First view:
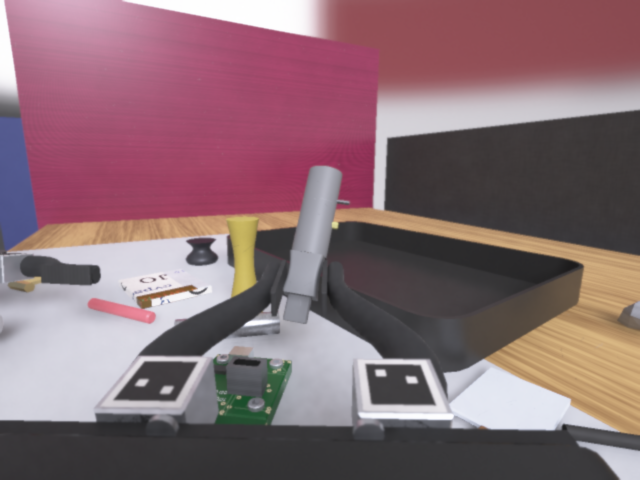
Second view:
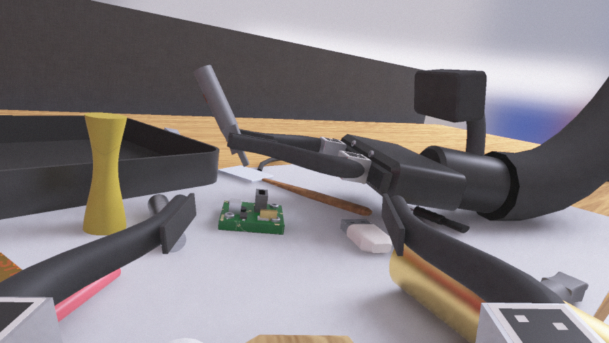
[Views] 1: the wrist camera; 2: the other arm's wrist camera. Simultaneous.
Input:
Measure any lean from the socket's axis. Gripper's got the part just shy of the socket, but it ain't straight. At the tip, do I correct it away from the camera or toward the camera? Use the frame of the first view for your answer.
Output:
Away
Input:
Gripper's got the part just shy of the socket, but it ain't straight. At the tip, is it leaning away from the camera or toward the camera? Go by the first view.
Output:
Toward
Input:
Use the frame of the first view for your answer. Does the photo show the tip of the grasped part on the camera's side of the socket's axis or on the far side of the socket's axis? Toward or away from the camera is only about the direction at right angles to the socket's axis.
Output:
Far side
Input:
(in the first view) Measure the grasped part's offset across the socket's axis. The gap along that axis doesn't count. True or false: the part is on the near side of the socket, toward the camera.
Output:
False
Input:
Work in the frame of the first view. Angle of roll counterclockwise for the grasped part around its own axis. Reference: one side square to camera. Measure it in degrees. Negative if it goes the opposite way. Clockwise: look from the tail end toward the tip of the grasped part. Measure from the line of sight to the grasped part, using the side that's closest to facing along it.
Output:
-11
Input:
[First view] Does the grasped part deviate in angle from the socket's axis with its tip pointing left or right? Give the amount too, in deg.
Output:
14° left
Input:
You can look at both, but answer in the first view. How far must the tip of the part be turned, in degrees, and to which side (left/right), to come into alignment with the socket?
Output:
14 degrees, right
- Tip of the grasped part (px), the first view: [294, 321]
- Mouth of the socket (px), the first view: [246, 362]
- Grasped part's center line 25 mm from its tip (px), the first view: [307, 261]
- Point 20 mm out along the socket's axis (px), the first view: [245, 312]
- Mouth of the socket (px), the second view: [261, 192]
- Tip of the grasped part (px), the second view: [246, 165]
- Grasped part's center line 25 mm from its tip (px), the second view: [230, 130]
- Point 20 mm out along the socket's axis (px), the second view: [265, 161]
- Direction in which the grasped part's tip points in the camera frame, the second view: [0.39, 0.90, 0.17]
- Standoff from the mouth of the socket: 12.6 mm
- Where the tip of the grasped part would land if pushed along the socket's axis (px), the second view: [245, 183]
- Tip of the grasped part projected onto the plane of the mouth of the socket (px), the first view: [294, 351]
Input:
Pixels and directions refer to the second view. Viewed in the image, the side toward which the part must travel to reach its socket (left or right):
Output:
Right
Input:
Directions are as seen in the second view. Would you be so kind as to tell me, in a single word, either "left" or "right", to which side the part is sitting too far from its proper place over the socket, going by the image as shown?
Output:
left
